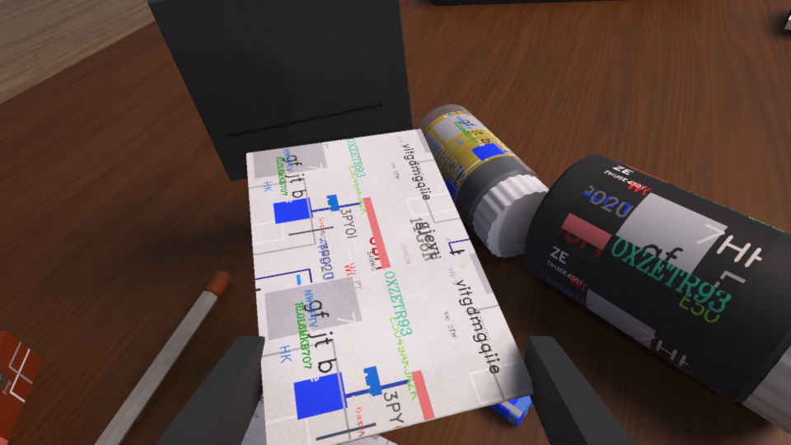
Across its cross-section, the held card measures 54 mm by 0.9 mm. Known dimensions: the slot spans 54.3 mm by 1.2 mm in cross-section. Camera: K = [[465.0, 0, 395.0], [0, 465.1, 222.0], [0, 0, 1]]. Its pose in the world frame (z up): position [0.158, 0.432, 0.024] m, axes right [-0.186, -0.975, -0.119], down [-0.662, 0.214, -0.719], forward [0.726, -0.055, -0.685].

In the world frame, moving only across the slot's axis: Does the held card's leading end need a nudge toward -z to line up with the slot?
Yes
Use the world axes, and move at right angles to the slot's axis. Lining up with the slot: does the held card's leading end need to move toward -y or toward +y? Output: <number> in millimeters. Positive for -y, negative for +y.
-9
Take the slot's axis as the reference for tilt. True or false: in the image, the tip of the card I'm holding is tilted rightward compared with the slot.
False
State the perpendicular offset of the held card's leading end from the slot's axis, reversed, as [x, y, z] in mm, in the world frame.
[0.0, 9.4, -2.9]
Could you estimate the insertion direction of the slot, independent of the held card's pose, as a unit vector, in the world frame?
[1.00, 0.00, 0.00]
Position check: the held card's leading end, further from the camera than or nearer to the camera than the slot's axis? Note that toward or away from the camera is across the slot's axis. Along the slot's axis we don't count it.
Nearer
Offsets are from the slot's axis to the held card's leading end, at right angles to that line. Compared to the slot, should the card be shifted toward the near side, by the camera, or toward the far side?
Toward the far side, 4 mm.
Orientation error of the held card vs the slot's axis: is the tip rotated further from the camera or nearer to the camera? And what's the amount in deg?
Nearer, 8 deg
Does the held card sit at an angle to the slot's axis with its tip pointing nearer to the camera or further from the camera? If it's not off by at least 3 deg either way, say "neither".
Nearer
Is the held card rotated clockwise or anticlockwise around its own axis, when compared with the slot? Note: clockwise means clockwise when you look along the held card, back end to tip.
Clockwise
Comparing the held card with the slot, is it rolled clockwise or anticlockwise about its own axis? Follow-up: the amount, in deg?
Clockwise, 7 deg
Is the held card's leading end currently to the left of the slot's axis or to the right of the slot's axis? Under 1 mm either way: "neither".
Right
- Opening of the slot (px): (305, 120)
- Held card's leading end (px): (336, 141)
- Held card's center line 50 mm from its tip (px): (370, 274)
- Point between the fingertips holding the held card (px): (395, 355)
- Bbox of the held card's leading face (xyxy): [250, 129, 416, 154]
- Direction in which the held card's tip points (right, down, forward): [-0.24, -0.75, 0.61]
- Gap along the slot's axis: 22 mm
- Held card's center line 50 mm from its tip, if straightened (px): (356, 257)
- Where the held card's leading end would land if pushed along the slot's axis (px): (330, 107)
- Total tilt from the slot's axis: 9 deg
